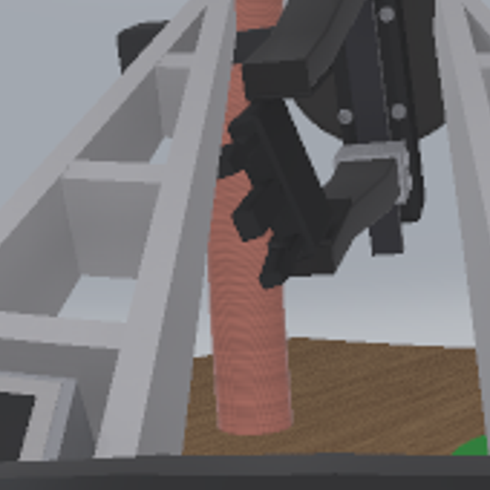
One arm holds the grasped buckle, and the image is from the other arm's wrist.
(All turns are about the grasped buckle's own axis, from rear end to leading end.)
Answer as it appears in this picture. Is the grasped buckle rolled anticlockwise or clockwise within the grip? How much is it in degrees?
Anticlockwise, 15°
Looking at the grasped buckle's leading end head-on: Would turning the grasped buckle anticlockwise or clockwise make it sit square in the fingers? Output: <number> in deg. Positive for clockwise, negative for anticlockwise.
15
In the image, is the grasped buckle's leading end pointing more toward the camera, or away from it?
Toward
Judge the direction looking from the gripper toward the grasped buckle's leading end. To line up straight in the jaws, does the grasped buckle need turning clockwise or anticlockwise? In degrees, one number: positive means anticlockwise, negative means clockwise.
15
